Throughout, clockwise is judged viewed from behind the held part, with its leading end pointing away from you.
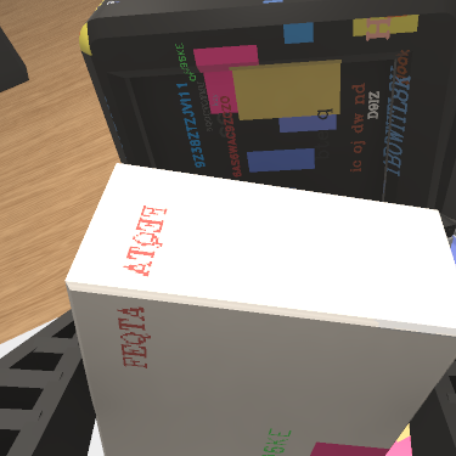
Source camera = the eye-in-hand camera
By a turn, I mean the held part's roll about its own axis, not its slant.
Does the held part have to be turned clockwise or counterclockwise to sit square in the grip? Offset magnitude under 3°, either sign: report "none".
counterclockwise
